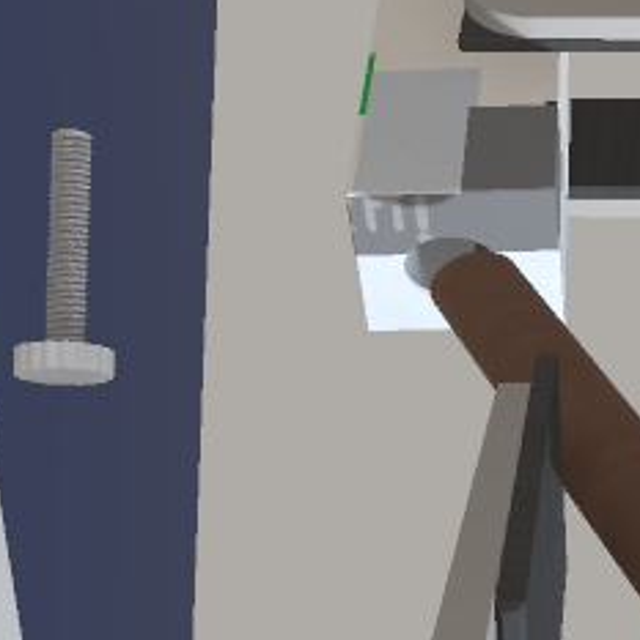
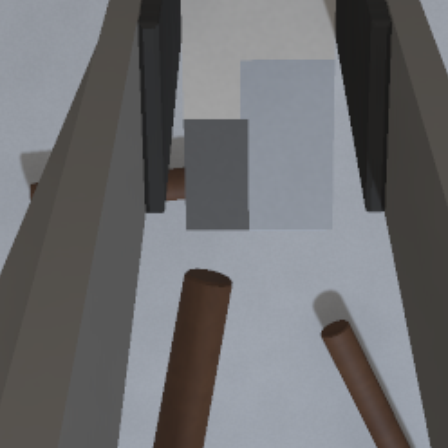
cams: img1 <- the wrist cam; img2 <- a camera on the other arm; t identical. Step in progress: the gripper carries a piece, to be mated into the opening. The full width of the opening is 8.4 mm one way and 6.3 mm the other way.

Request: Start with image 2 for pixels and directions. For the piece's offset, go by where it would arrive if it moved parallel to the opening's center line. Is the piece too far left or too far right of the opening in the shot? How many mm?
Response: Left, 6.1 mm

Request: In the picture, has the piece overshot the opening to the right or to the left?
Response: It has overshot to the left.

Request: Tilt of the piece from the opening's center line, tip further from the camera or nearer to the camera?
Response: Further

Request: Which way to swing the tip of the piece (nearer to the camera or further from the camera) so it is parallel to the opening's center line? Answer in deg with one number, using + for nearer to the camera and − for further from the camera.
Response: +22

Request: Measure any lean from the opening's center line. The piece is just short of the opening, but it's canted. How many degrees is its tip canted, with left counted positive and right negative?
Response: -11°

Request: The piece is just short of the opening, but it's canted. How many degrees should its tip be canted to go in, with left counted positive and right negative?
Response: +11°

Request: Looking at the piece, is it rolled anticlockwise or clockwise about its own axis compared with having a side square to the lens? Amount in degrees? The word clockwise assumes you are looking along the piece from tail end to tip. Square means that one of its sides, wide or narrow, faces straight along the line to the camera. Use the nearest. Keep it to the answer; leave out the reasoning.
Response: Clockwise, 3 degrees

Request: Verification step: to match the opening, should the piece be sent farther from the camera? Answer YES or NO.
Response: YES

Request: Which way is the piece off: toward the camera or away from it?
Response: Toward the camera, 2.9 mm.
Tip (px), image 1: (472, 281)
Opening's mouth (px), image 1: (450, 267)
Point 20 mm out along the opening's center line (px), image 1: (435, 421)
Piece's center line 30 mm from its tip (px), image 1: (607, 458)
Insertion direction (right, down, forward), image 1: [0.00, -0.68, 0.74]
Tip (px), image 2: (209, 275)
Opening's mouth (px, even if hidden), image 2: (262, 185)
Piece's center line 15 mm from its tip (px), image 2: (184, 411)
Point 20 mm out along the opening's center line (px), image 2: (262, 337)
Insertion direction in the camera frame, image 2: [-0.01, -0.96, -0.28]
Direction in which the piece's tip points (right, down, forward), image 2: [0.18, -0.98, 0.10]
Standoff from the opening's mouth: 9.7 mm
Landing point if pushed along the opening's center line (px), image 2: (207, 199)
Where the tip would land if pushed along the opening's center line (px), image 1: (478, 210)

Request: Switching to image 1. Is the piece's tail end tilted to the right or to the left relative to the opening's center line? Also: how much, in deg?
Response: Right, 20 degrees

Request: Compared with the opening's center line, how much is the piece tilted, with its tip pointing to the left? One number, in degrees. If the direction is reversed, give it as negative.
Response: +20
